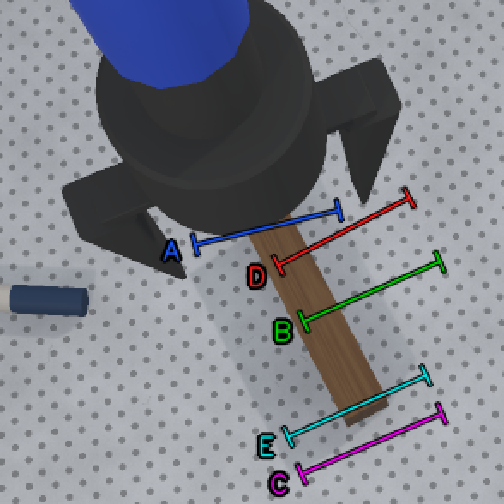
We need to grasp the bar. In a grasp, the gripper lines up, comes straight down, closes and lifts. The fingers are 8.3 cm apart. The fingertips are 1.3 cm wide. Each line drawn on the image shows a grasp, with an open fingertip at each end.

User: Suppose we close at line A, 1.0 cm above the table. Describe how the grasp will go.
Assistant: It's held firmly, and lifts cleanly.
